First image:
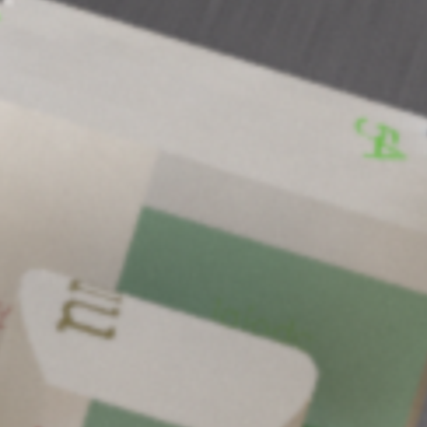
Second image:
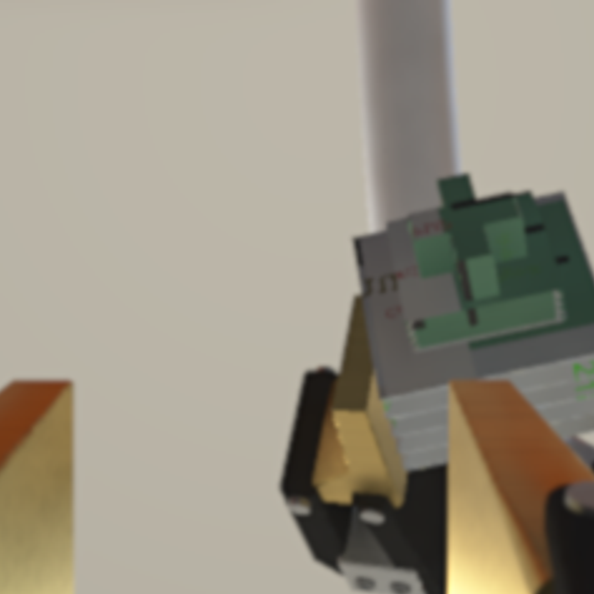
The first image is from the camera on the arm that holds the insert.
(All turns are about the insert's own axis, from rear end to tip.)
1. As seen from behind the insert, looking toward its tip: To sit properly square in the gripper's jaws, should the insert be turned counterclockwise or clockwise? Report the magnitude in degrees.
counterclockwise, 17 deg
